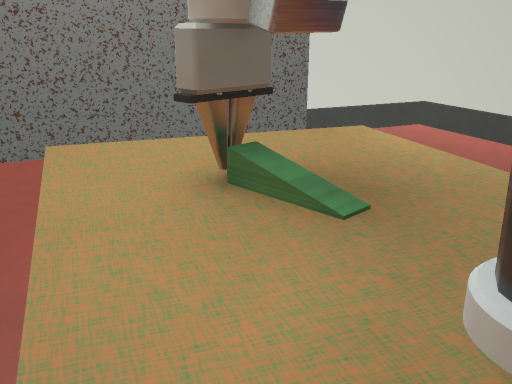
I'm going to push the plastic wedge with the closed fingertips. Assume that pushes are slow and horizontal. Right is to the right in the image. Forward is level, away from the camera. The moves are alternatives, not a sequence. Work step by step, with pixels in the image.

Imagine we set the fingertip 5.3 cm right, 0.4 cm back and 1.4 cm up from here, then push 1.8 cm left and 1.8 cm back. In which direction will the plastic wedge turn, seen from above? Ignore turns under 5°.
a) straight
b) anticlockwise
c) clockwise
Center of mass: (278, 177)
Path: (288, 153) to (268, 158)
Looking along the push, its line passes 2.0 cm right of the center of mass.
Pushing on the right turns it counterclockwise.
Answer: b

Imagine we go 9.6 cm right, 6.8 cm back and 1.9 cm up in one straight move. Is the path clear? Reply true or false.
Path of the gripper's tip: (226, 168) to (353, 169)
Height above the table: 0.6 cm to 2.5 cm
After 1.3 cm, a finger hits the plastic wedge at (246, 142).
Answer: false

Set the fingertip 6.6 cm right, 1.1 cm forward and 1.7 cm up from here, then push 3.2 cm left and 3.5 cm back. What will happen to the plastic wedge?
Center of mass: (278, 177)
Path: (302, 146) to (266, 155)
Looking along the push, its line passes 2.0 cm right of the center of mass.
Pushing on the right turns it counterclockwise.
Answer: It slides, and turns counterclockwise by about 15° (seen from above).

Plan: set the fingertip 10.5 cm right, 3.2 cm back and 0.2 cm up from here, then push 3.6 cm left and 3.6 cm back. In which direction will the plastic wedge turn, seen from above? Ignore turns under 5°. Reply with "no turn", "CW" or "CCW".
Center of mass: (278, 177)
Path: (354, 176) to (315, 189)
Looking along the push, its line passes 3.6 cm left of the center of mass.
Pushing on the left turns it clockwise.
Answer: CW

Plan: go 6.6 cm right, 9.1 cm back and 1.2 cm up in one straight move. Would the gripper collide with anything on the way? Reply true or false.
Path of the gripper's tip: (226, 168) to (315, 187)
Height above the table: 0.6 cm to 1.8 cm
After 1.3 cm, a finger hits the plastic wedge at (249, 142).
Answer: true
